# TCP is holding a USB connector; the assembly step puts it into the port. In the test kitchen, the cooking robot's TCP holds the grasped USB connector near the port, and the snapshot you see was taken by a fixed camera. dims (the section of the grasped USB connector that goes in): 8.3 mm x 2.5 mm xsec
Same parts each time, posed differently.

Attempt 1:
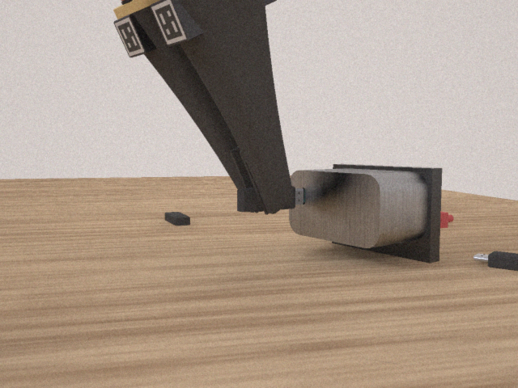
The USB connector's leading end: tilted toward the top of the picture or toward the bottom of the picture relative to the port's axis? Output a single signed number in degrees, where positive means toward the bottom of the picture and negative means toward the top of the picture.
0.0
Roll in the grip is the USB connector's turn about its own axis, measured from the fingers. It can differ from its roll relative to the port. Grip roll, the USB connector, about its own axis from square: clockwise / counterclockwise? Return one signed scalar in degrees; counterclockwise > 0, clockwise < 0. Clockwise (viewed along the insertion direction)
0.0
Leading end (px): (302, 196)

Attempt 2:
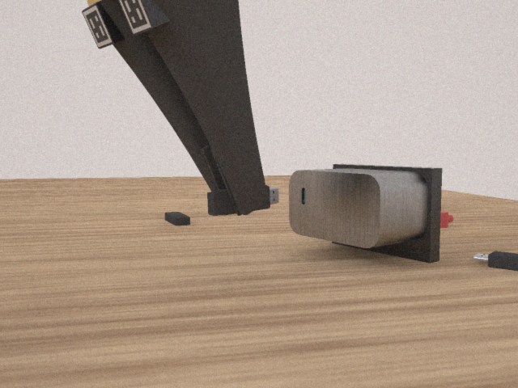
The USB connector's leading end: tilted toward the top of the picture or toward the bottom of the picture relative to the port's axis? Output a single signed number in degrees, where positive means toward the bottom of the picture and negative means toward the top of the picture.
-2.9
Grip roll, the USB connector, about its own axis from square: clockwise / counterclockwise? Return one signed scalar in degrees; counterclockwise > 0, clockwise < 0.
0.0
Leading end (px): (277, 195)

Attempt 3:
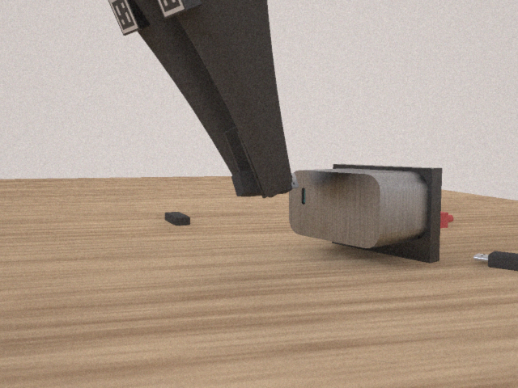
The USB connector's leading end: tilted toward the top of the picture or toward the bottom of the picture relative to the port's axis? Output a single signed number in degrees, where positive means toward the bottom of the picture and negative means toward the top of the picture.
-0.6
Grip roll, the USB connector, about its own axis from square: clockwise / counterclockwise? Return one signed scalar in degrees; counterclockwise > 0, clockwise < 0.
+24.2
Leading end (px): (295, 180)

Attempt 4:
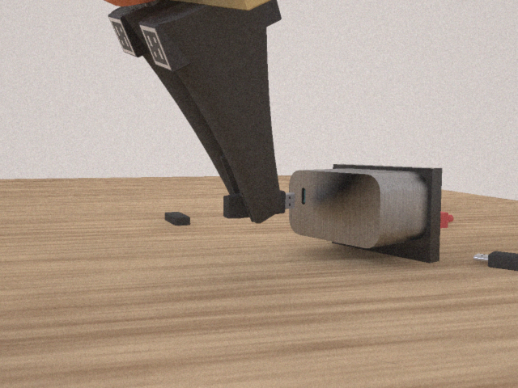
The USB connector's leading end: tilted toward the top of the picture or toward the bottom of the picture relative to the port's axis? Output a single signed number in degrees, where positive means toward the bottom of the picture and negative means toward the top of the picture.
-1.0
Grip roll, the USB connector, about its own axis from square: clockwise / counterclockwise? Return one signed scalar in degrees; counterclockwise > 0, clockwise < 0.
+11.8
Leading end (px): (293, 200)

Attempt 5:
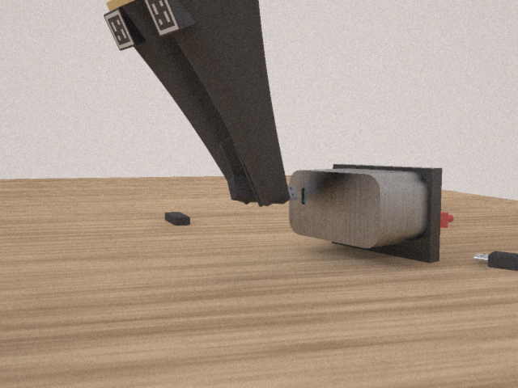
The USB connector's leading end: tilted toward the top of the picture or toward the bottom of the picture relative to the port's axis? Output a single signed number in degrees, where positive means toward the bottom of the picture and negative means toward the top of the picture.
+6.4
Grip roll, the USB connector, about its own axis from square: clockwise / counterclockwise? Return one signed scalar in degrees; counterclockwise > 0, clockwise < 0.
+31.1
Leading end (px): (295, 192)

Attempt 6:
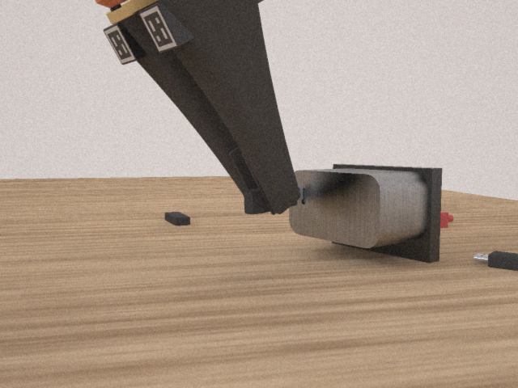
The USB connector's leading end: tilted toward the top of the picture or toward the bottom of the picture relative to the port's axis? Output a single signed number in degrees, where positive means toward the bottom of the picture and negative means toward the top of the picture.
-5.3
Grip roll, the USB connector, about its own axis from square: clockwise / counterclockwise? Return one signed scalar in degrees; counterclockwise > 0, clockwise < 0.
-0.8
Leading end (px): (301, 191)

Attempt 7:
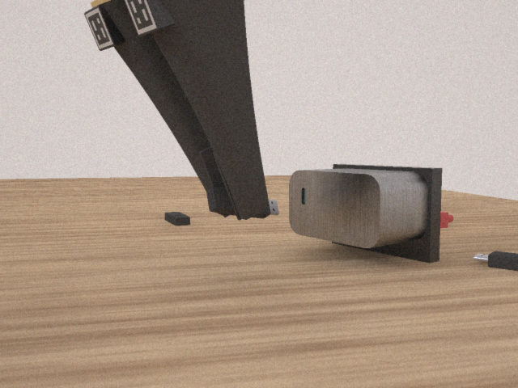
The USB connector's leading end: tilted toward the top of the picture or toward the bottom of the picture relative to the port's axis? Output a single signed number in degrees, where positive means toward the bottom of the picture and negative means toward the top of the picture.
+9.8
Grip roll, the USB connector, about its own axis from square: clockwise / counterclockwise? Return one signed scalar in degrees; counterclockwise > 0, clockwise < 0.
+29.6
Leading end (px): (276, 207)

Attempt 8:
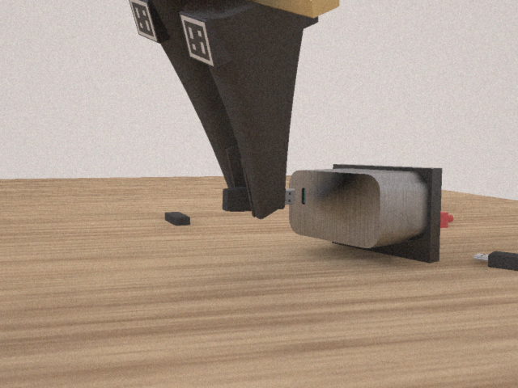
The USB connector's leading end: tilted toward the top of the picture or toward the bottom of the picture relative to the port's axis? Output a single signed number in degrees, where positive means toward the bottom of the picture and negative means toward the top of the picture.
+1.3
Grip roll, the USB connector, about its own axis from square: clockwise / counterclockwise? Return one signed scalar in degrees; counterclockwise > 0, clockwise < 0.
+15.9
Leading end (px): (293, 196)
